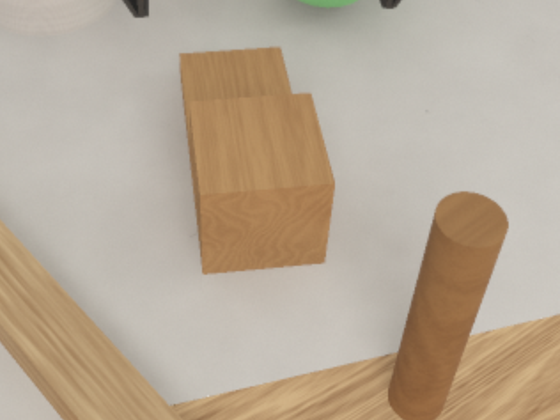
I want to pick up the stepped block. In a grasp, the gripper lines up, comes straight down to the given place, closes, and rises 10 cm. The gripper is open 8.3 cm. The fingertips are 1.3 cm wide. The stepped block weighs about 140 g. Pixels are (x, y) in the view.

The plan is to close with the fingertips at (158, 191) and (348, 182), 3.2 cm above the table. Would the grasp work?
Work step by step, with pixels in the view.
Way in: clear.
The fingers overlap it by 2.2 cm from their tips.
Width at the pads: 5.4 cm
Once gripped, the pads press on it head-on.
Weight: about 140 g
Center of mass: (251, 158), 2.7 cm horizontally from the middle of where it's gripped
The pads can hold that.
Answer: Yes
